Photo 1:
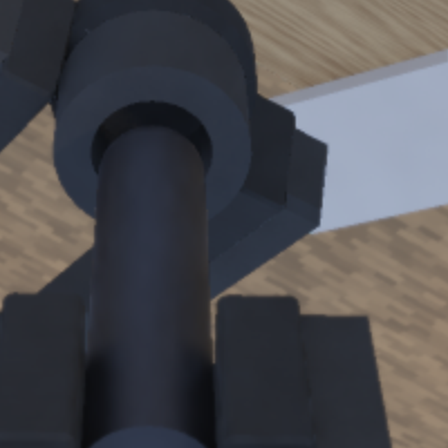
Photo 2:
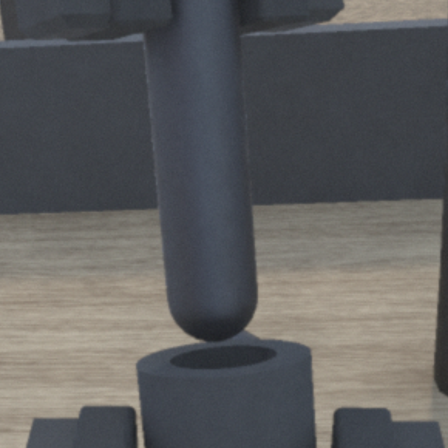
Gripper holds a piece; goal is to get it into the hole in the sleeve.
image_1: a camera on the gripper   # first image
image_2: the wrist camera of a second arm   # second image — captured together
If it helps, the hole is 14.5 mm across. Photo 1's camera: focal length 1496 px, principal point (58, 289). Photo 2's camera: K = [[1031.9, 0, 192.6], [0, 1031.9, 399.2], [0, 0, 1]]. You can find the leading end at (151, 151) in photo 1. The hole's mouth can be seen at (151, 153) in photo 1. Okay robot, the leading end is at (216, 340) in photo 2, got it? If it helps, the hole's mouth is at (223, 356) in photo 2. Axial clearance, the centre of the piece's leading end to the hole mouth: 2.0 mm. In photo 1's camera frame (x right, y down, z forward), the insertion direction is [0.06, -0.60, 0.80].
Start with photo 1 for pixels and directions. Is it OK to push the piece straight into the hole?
Not yet. Shift the piece 2 mm away from the camera. Then push it straight in.
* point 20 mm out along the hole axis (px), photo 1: (150, 250)
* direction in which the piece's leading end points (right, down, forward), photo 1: [0.06, -0.60, 0.80]
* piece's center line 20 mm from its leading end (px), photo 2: (204, 190)
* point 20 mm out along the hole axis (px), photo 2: (211, 206)
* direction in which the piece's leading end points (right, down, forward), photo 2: [0.08, 0.97, 0.25]
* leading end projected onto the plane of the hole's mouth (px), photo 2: (217, 355)
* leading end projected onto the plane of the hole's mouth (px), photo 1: (151, 142)
